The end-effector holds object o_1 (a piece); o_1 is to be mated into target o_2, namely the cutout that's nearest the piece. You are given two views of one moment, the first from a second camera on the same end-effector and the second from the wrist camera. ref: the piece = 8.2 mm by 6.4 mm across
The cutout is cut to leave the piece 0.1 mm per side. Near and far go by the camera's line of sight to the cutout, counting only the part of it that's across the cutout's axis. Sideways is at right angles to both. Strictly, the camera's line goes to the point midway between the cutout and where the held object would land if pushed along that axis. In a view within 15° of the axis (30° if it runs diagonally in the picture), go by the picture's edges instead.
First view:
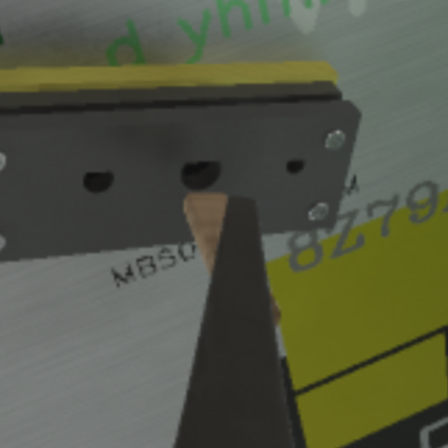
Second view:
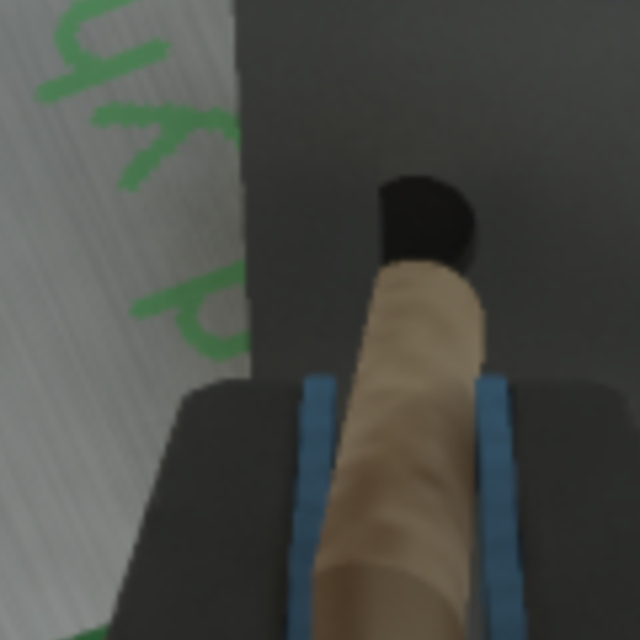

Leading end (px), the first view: (205, 203)
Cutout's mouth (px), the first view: (201, 172)
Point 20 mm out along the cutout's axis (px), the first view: (236, 231)
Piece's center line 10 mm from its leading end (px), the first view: (217, 232)
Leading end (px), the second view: (416, 322)
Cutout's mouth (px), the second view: (416, 236)
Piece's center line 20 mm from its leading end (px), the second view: (393, 478)
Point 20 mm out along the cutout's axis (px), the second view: (417, 321)
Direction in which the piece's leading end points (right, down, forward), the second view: [0.06, -0.31, 0.95]
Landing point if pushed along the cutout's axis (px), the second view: (415, 277)
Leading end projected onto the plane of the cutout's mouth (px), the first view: (187, 173)
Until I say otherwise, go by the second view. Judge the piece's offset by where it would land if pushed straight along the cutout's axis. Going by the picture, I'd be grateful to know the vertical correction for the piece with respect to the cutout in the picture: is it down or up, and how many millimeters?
Up, 3 mm
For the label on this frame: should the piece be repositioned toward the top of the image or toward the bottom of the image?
Top
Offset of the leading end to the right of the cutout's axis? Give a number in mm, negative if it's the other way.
0
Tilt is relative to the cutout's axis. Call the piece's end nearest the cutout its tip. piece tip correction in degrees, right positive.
-3.7
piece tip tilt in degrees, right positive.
3.7
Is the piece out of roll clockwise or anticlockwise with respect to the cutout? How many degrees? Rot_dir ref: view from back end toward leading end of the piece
1.5 deg clockwise
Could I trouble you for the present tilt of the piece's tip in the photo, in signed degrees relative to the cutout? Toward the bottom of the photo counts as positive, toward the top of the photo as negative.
-6.4°
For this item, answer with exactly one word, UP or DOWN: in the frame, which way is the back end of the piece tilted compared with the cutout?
DOWN
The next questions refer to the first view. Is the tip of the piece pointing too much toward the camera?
No
